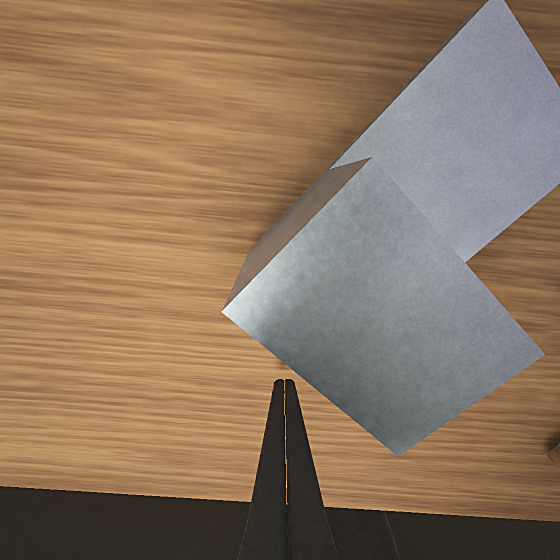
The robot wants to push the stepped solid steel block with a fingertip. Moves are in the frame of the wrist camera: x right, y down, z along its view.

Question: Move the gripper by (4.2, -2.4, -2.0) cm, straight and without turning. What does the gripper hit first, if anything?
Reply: The stepped solid steel block
